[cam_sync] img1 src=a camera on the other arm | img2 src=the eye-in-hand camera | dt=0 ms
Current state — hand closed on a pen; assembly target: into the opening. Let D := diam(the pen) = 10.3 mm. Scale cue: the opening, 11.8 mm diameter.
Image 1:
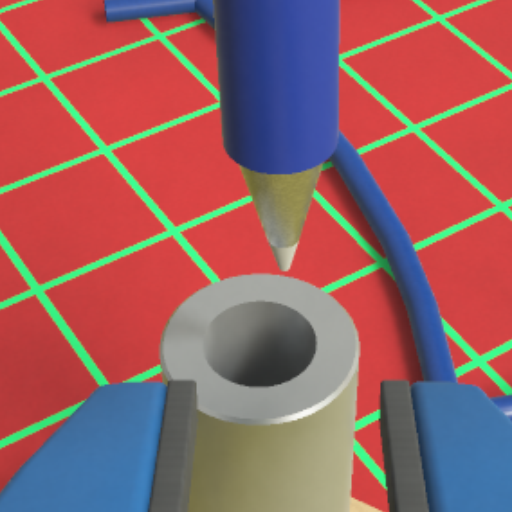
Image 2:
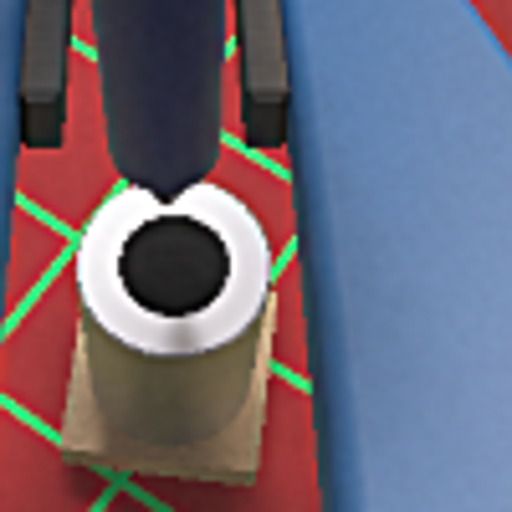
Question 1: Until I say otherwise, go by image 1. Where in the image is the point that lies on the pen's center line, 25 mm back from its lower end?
(277, 52)
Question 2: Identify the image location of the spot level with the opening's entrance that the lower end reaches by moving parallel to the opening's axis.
(284, 344)
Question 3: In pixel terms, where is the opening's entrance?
(259, 342)
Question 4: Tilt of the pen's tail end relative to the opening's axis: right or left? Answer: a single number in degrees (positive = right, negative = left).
-1
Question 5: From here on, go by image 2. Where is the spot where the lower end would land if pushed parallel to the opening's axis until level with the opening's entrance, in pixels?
(166, 243)
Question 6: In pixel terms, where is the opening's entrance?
(174, 265)
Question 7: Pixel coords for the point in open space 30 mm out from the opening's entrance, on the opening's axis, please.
(178, 148)
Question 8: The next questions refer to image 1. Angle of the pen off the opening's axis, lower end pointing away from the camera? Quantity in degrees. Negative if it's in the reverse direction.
-2
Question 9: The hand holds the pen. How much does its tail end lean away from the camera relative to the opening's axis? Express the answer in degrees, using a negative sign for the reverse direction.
2
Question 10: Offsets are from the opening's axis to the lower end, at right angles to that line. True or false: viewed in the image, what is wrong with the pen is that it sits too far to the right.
True
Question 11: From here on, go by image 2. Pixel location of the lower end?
(167, 203)
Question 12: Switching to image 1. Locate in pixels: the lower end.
(284, 267)
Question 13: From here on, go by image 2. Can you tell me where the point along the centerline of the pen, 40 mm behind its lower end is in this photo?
(159, 21)
